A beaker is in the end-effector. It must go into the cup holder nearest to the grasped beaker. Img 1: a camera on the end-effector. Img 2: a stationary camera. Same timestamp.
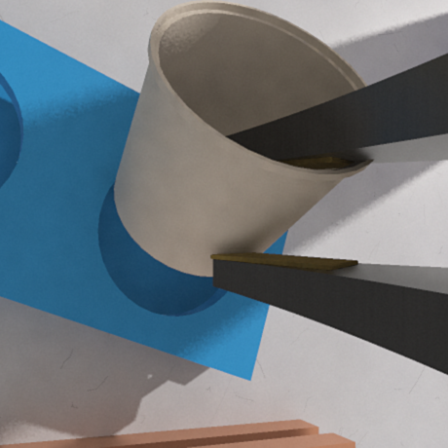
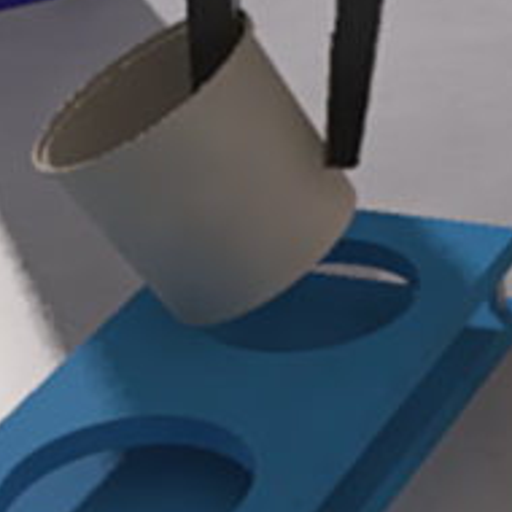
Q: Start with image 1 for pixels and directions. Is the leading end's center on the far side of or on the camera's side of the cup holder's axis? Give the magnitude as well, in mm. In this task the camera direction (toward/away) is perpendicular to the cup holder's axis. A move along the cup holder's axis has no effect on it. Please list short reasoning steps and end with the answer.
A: Image 1: leading end at (193, 203), cup holder at (176, 233)
Image 2: leading end at (264, 250), cup holder at (305, 293)
Let g be the gap along the axis, d the offset away from image 1's camera, and s the offset downward in image 1
s ≈ -7.8 mm
In image 1 it looks 7.3 mm out along the axis: 0.43 g + 0.9 d + 0.05 s = 7.3
In image 2 it looks 11.2 mm out along the axis: 0.88 g + 0.48 d + 0.06 s = 11.2
Solving: g = 11.6 mm, d = 3.0 mm
Answer: far side, 3.0 mm
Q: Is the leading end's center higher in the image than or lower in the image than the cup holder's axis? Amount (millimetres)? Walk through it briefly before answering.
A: Leading end at (193, 203), cup holder at (176, 233)
Gap along the axis ≈ 11.7 mm
Pushed straight in, it lands at (177, 209)
Its miss has a component of 22.8 px up in the image
Scale that way ≈ 2.94 px/mm
Offset = 22.8 / 2.94 = 7.8 mm
Answer: higher, 7.8 mm
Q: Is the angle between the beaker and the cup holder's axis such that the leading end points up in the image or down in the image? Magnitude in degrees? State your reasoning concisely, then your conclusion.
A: Leading end at (193, 203)
50 mm back along its center line: (271, 77)
If it were straight, that would be at (299, 166)
The difference has a component of 97.2 px up in the image
At about 4.44 px/mm, that's 97.2 / 4.44 = 21.9 mm
Its back end leans asin(21.9 / 50) = 26° that way, so its leading end points down in the image
Answer: down, 26°
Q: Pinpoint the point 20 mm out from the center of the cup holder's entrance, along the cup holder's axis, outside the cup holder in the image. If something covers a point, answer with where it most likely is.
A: (205, 226)
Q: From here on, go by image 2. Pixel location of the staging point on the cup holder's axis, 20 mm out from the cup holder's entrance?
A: (295, 219)
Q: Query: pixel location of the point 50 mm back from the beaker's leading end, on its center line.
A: (142, 89)
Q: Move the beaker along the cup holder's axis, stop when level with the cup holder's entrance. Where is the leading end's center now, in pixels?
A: (270, 293)
